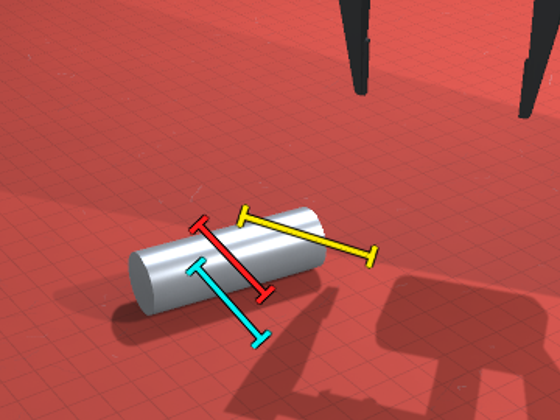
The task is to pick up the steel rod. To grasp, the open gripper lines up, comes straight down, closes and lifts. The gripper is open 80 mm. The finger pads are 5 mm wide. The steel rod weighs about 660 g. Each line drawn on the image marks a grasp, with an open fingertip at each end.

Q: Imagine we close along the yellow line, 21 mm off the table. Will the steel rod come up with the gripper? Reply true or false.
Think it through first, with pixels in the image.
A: Open fingertips: (242, 216) and (371, 256)
Way in: clear.
The fingers overlap it by 13 mm from their tips.
They meet a corner or a slope.
That's too steep for friction to hold.
Answer: false
